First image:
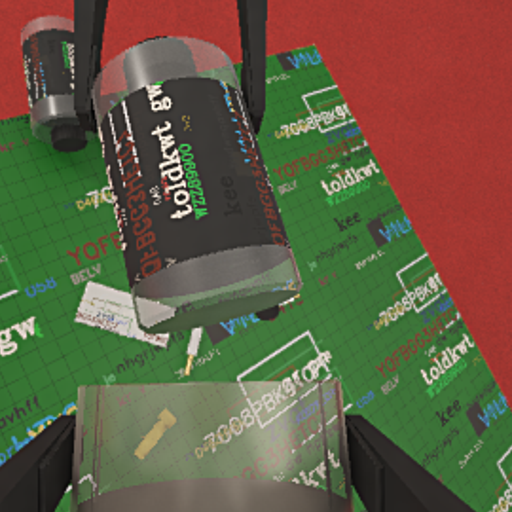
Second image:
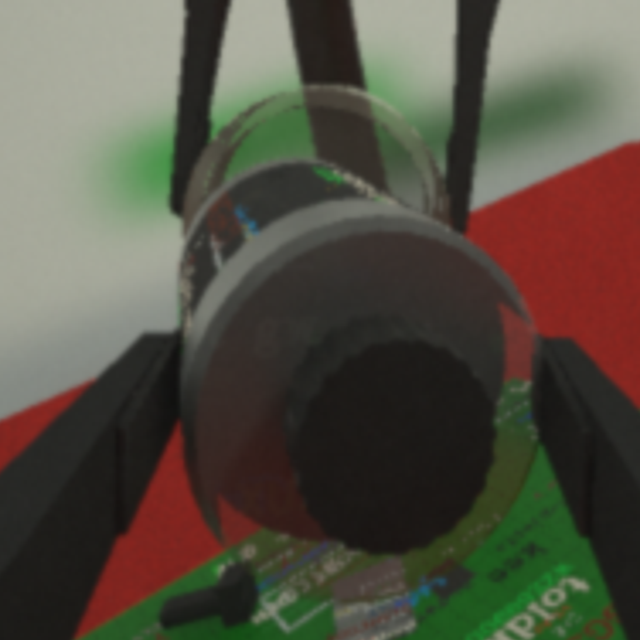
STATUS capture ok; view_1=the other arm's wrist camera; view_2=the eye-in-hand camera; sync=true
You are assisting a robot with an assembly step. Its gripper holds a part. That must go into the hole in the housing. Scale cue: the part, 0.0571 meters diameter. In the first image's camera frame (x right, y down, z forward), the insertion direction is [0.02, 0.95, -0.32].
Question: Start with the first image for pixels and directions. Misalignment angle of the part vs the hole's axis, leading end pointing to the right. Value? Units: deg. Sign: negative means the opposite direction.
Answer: 13
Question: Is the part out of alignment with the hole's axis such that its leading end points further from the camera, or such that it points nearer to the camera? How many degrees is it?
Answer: further, 1 degree
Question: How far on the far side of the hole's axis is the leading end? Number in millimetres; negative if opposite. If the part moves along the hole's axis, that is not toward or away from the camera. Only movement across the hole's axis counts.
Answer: 8
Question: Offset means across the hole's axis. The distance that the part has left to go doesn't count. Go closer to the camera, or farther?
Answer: Closer.
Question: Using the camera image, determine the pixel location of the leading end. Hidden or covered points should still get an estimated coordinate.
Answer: (222, 313)
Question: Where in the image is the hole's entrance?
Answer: (209, 383)
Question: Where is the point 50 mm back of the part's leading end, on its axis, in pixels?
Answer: (188, 182)
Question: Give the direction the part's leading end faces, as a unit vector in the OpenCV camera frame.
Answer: [0.24, 0.92, -0.29]
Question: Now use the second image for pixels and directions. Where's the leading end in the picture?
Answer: (291, 267)
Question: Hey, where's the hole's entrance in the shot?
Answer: (316, 222)
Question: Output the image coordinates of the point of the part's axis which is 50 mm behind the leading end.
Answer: (325, 324)
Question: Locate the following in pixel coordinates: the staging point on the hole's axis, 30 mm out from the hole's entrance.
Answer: (309, 244)
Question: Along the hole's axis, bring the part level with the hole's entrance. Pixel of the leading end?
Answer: (298, 248)
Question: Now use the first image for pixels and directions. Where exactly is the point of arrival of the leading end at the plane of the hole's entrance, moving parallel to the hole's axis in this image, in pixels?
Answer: (224, 383)
